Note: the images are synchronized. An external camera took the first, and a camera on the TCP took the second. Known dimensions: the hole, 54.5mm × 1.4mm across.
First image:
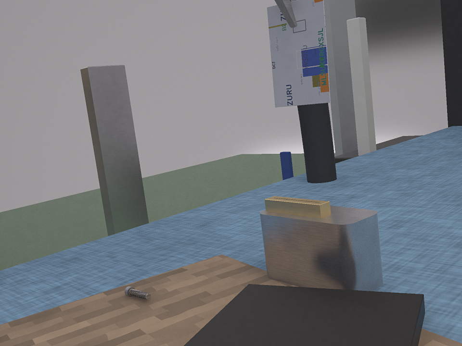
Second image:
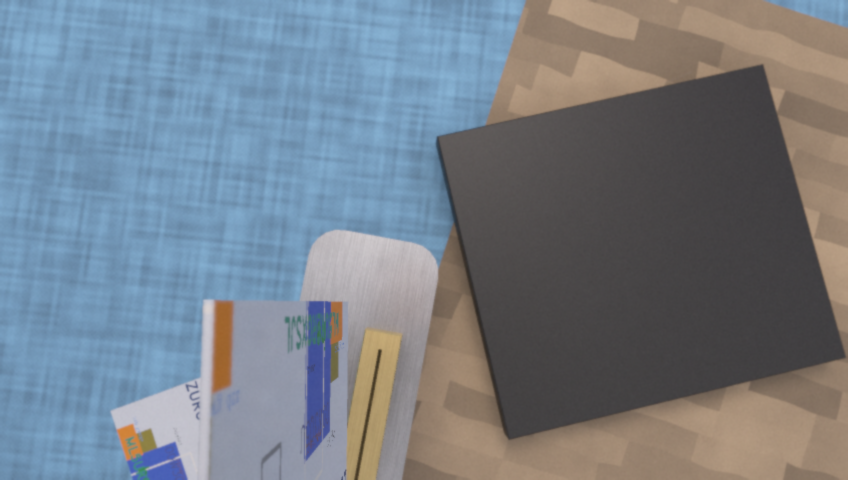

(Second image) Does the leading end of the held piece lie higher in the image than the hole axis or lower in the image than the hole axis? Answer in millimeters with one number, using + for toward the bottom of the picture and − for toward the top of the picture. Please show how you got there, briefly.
Tip at (345, 426), hole at (365, 427)
Gap along the axis ≈ 83.9 mm
Pushed straight in, it lands at (369, 376)
Its miss has a component of 50.7 px toward the top of the picture
Scale that way ≈ 2.93 px/mm
Offset = 50.7 / 2.93 = 17.3 mm
Answer: -17.3
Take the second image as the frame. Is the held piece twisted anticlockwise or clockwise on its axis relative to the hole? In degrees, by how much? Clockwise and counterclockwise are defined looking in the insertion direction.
Anticlockwise, 10 deg
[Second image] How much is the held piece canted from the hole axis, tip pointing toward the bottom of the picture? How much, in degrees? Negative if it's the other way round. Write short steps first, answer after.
Tip at (345, 426)
30 mm back along its center line: (320, 461)
If it were straight, that would be at (326, 463)
The difference has a component of 2.1 px toward the top of the picture
At about 6.07 px/mm, that's 2.1 / 6.07 = 0.3 mm
Its back end leans asin(0.3 / 30) = 1° that way, so its tip points toward the bottom of the picture
Answer: 1
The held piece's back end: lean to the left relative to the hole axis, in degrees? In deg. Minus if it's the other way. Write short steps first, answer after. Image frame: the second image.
Tip at (345, 426)
30 mm back along its center line: (320, 461)
If it were straight, that would be at (326, 463)
The difference has a component of 6.2 px to the left
At about 5.93 px/mm, that's 6.2 / 5.93 = 1.0 mm
Its back end leans asin(1.0 / 30) = 2° that way, so its tip points to the right
Answer: 2
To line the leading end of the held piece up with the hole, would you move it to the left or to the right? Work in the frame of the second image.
Left
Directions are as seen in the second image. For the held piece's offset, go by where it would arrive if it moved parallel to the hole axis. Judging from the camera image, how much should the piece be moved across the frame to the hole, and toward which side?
1.3 mm toward the left
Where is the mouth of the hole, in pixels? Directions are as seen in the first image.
(295, 200)
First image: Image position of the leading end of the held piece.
(301, 105)
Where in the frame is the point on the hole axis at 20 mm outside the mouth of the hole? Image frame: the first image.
(293, 178)
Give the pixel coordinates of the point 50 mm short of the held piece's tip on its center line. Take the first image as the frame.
(297, 45)
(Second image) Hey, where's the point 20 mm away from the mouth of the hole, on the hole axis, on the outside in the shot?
(361, 440)
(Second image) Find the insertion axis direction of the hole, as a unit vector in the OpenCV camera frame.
[-0.02, 0.09, 1.00]
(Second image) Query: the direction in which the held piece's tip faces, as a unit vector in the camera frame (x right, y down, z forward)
[0.01, 0.10, 1.00]
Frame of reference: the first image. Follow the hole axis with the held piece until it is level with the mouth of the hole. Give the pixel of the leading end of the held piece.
(311, 201)
